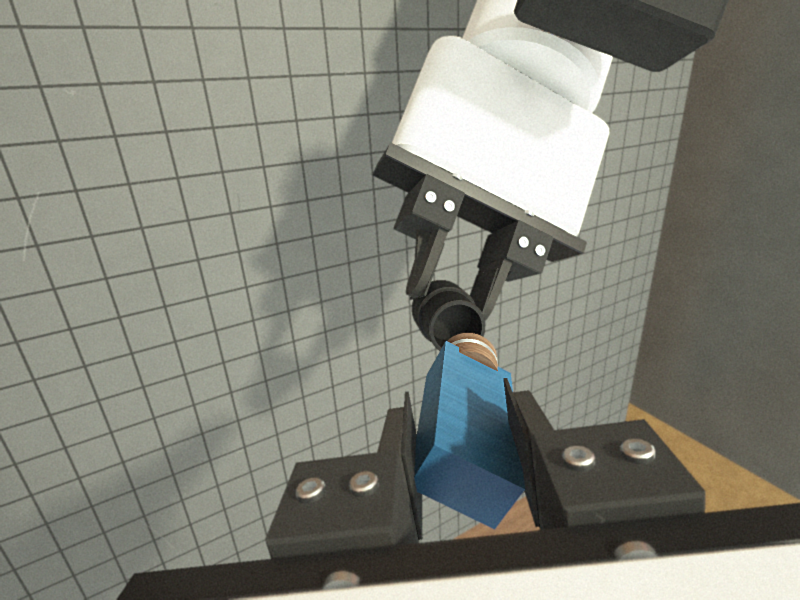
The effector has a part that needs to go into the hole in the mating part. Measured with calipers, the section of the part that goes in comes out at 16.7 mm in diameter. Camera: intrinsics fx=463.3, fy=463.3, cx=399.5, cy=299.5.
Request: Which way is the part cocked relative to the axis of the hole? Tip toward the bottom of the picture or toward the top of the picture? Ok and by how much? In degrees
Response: Up, 5 degrees
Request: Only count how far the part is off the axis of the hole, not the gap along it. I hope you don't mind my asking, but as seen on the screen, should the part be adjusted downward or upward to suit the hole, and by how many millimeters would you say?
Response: Downward, 1.2 mm
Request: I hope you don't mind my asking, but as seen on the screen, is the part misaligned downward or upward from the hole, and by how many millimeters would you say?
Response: Upward, 1.2 mm
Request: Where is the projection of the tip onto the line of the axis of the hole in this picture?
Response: (480, 354)
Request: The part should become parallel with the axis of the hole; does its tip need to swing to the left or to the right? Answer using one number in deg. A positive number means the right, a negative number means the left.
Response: -16
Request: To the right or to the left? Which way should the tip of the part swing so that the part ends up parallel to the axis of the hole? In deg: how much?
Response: Left, 16 degrees
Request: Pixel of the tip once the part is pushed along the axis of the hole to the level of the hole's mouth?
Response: (447, 326)
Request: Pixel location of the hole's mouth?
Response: (457, 328)
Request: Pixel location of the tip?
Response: (468, 351)
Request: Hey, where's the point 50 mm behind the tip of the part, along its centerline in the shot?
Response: (466, 459)
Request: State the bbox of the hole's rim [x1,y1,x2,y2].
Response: [433, 304, 481, 352]
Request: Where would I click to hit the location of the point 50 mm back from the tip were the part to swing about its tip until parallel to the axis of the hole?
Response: (538, 439)
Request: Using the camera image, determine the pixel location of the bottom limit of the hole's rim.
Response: (457, 352)
